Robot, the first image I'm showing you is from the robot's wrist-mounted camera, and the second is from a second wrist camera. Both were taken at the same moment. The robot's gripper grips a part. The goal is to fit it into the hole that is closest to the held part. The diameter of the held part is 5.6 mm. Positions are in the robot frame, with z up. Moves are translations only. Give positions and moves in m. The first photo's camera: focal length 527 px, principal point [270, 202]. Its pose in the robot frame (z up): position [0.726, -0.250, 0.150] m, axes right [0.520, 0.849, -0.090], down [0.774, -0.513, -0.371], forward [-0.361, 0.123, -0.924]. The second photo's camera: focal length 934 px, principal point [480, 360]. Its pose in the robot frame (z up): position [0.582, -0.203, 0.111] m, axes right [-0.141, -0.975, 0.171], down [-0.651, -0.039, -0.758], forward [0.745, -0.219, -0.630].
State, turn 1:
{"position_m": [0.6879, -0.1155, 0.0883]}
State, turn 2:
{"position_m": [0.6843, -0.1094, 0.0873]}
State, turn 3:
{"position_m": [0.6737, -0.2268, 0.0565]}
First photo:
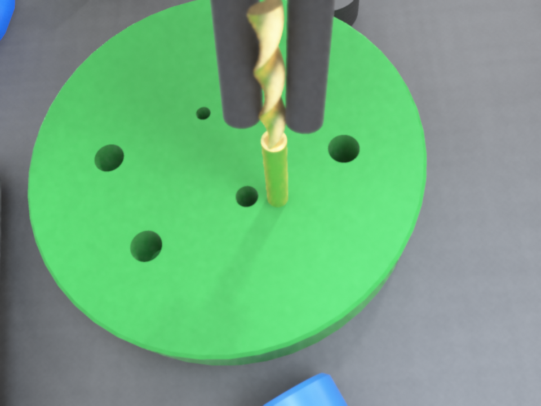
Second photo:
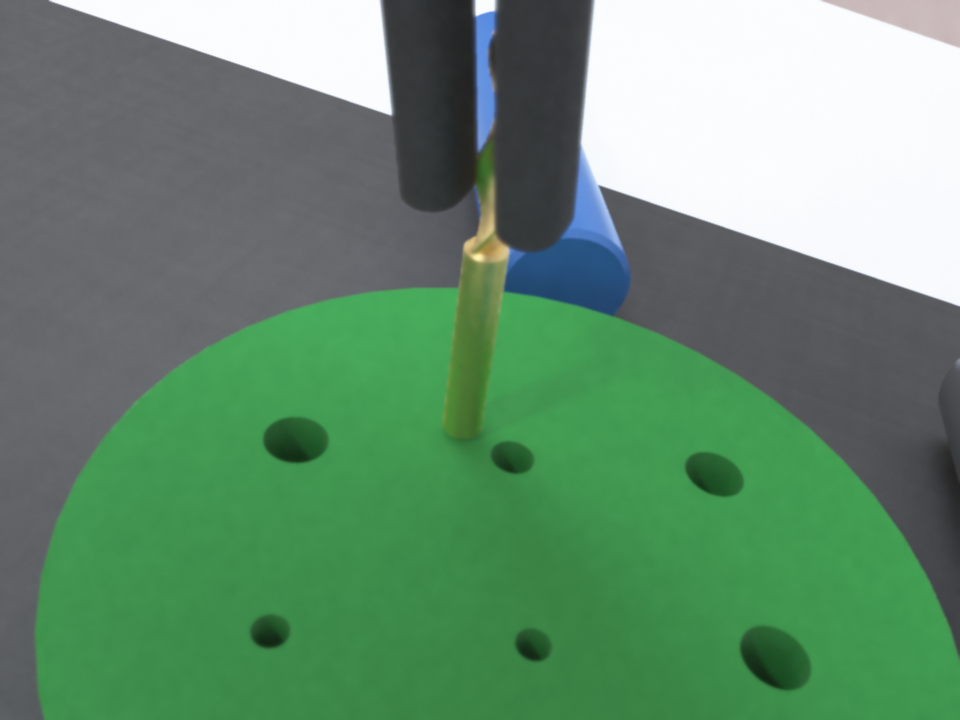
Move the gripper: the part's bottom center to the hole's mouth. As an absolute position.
[0.6684, -0.2335, 0.0562]

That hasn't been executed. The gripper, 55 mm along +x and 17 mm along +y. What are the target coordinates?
[0.7287, -0.2098, 0.0565]

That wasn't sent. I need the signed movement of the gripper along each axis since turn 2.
[-0.0106, -0.1174, -0.0308]
